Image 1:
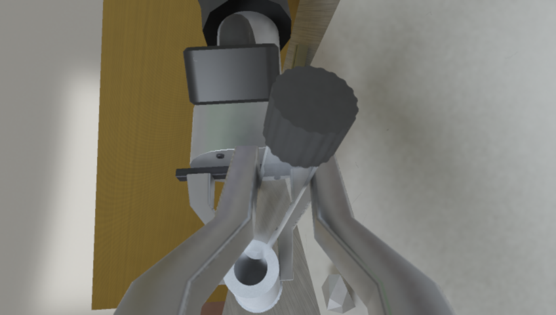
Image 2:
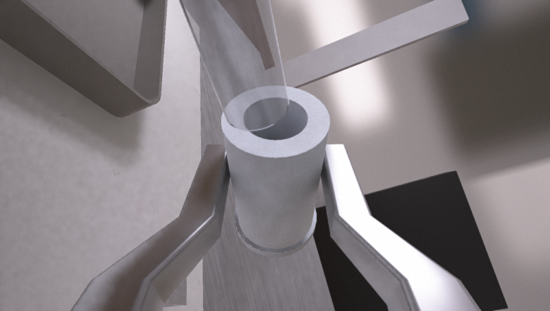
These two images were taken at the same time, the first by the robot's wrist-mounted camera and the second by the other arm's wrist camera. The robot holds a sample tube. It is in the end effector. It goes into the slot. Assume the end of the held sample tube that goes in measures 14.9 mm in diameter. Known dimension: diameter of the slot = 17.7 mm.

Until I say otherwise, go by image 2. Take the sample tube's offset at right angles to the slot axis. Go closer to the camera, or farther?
Farther.

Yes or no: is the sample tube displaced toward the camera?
Yes

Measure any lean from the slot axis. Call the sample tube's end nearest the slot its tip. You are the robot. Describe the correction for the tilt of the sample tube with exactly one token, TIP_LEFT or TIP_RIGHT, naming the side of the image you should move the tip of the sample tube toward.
TIP_LEFT

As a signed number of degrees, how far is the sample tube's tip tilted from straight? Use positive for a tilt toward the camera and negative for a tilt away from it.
+2°

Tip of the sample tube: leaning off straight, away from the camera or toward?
Toward

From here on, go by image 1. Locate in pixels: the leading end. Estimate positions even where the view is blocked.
(256,244)

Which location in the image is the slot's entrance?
(250,267)

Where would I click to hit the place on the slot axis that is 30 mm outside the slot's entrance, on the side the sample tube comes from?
(244,252)

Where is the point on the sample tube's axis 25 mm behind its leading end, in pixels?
(263,229)

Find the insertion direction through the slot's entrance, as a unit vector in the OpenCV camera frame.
[0.02, 0.52, 0.85]

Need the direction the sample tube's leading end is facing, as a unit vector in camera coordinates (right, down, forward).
[-0.17, 0.50, 0.85]

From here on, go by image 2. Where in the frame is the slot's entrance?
(275,117)

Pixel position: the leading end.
(257,111)

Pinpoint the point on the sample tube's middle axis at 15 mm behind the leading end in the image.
(240,50)

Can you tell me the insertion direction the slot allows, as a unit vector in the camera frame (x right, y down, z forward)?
[0.00, 0.66, 0.75]

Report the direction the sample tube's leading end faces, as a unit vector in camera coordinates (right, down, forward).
[0.19, 0.66, 0.73]

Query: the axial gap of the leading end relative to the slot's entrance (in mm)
10

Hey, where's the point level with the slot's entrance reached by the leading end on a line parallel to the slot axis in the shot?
(259,140)

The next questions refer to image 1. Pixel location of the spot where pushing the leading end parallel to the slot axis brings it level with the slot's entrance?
(258,250)

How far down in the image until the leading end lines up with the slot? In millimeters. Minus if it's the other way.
9

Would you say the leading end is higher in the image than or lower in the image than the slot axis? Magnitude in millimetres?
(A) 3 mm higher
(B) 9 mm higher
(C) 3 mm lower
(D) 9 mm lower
B

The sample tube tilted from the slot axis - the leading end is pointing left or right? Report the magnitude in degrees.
11° left
